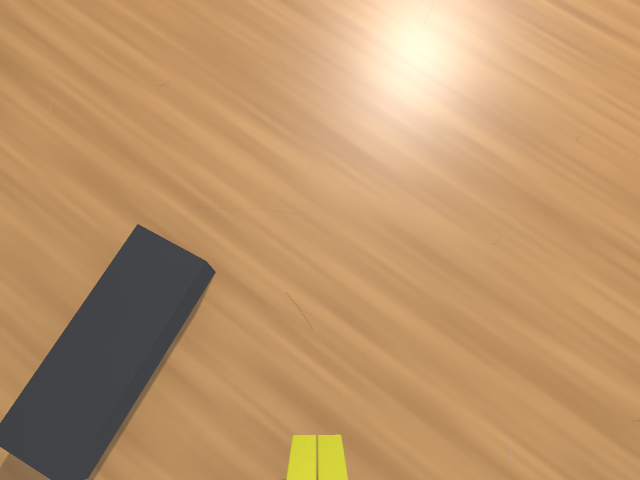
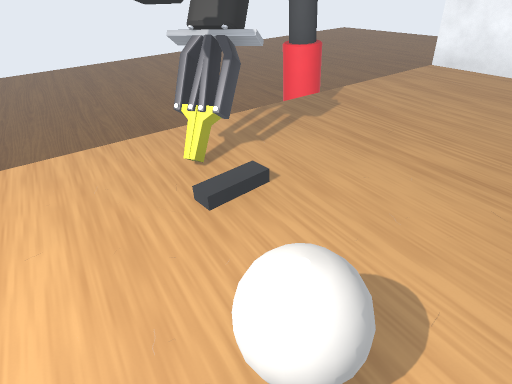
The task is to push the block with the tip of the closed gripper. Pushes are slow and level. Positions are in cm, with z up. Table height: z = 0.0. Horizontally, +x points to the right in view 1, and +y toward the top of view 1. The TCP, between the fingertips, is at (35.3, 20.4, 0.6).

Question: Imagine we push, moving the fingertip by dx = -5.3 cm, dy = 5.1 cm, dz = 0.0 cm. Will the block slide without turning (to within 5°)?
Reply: No.

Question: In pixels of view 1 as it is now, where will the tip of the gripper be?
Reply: (123, 262)

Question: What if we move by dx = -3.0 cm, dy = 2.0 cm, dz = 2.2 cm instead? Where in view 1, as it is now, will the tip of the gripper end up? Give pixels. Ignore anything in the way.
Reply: (176, 375)
